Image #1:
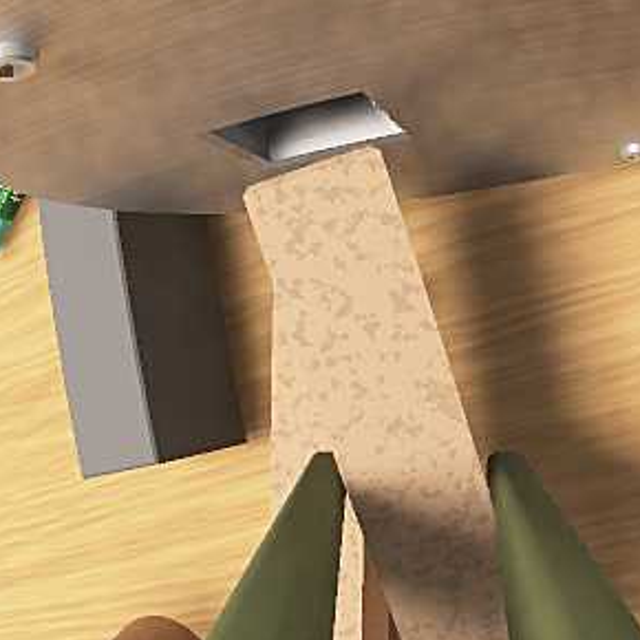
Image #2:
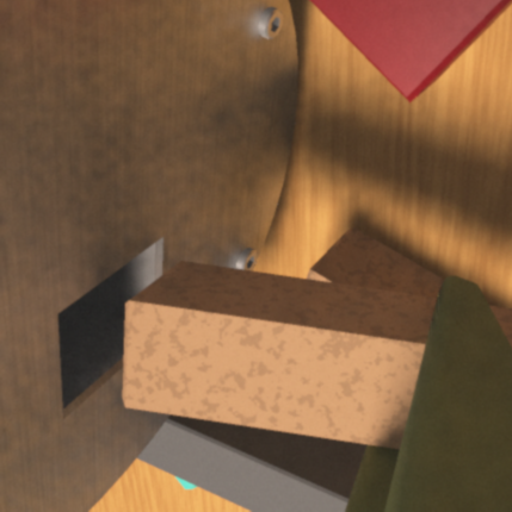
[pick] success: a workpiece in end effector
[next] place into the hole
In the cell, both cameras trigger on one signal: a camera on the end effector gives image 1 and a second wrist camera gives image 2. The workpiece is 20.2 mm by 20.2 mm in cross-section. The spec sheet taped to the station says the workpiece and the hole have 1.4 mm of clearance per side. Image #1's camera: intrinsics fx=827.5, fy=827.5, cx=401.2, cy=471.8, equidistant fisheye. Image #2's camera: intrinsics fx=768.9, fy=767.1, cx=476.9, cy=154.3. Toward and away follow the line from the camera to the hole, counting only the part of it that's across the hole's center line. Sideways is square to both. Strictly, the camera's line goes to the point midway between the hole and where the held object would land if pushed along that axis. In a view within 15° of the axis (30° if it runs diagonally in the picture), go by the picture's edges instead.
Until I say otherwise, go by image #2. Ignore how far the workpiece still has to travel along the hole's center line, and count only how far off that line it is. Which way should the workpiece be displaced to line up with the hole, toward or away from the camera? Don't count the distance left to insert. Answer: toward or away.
toward
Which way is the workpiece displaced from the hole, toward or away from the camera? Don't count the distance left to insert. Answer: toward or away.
away
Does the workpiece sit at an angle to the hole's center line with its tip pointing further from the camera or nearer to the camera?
nearer
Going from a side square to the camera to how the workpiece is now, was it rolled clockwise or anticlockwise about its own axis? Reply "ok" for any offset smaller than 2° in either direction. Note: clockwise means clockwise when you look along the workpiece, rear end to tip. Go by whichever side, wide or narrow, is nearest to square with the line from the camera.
anticlockwise
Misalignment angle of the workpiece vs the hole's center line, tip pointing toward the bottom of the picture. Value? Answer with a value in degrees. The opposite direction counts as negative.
15
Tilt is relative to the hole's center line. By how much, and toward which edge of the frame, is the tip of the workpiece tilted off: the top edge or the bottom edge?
15° toward the bottom edge
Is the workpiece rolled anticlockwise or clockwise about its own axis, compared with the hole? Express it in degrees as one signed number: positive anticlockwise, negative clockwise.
-16
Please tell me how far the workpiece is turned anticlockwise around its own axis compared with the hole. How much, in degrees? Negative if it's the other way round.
-16
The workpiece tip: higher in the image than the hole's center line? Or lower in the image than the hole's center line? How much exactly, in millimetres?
higher, 2 mm
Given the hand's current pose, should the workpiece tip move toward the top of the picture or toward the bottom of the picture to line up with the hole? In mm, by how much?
down, 2 mm
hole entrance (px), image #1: [308, 135]
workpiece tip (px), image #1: [312, 169]
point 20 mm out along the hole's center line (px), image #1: [325, 264]
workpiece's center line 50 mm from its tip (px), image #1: [412, 469]
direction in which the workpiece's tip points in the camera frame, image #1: [-0.31, -0.91, -0.29]
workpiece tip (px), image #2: [148, 329]
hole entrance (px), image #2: [115, 325]
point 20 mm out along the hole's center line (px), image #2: [208, 369]
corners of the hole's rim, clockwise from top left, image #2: [62, 315], [159, 243], [156, 333], [67, 412]
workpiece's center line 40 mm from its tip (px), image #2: [360, 360]
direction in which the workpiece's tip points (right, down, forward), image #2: [-0.99, -0.14, 0.03]
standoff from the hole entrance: 4 mm
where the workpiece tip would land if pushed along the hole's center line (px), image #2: [128, 319]
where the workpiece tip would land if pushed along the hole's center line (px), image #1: [309, 142]
